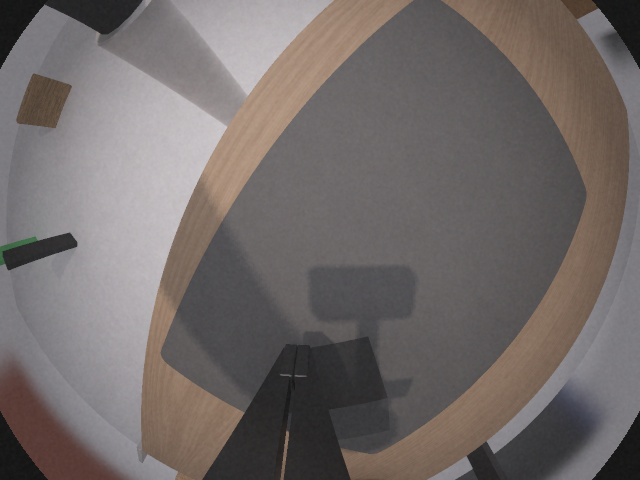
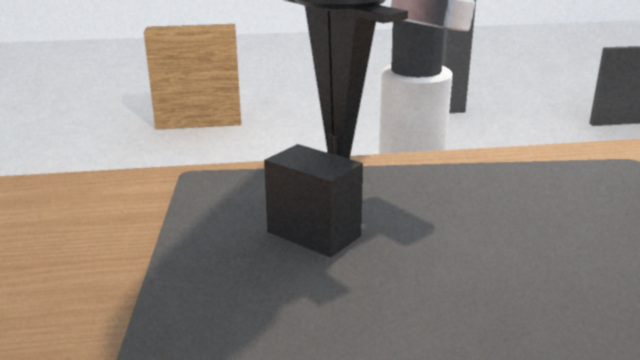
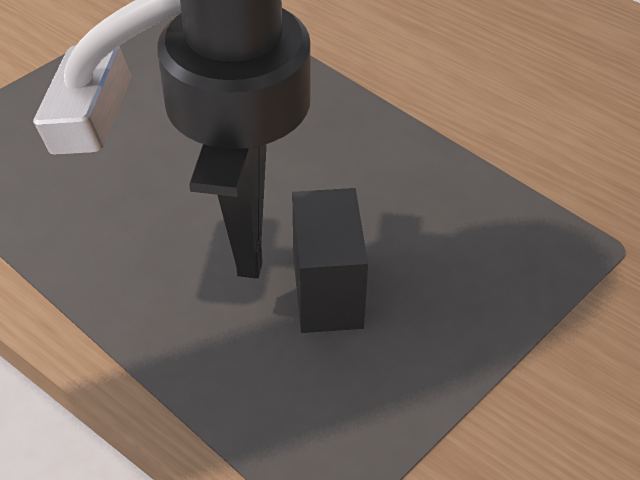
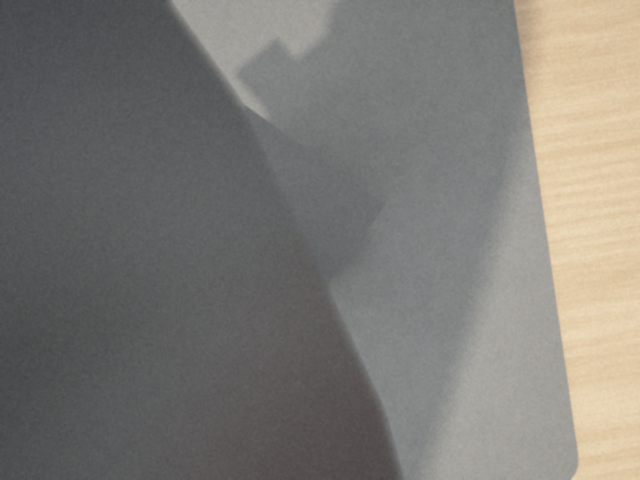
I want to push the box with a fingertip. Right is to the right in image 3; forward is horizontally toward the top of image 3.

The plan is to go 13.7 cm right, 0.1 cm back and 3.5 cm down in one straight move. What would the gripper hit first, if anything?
The box
